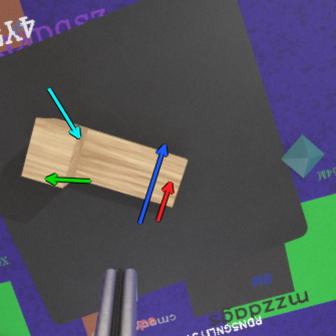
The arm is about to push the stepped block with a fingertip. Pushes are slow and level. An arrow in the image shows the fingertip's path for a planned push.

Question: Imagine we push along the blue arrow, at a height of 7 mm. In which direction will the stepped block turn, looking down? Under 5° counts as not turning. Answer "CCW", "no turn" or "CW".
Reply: CCW
